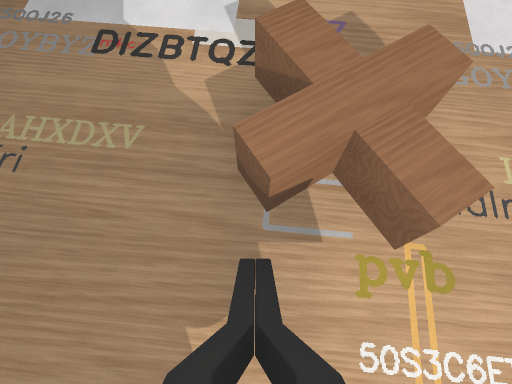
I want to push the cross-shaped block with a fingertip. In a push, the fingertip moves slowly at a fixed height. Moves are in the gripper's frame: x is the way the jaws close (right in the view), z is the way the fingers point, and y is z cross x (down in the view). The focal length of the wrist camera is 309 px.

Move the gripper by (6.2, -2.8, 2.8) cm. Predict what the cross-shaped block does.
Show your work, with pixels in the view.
The push goes from (255, 274) to (405, 177).
In the view, it goes mostly right.
The center of mass is at (346, 119). Projected to the push's height, it's at (341, 131).
The push's line passes below the center of mass.
Pushing right, below the center of mass, turns it counterclockwise.
Answer: It slides, and turns counterclockwise by about 25° (seen from above).
